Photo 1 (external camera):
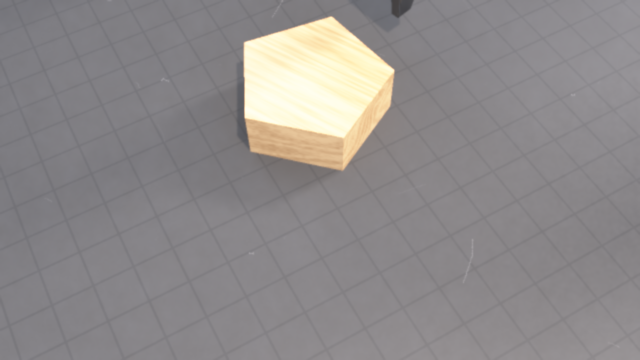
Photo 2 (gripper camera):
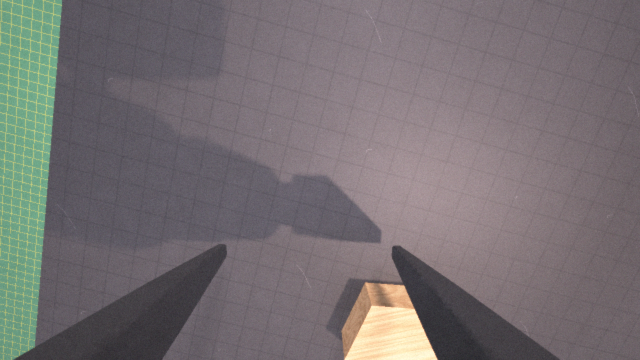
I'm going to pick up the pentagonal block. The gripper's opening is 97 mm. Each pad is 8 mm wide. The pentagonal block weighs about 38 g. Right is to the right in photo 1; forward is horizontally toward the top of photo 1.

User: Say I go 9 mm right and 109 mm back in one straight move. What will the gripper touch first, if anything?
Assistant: The pentagonal block
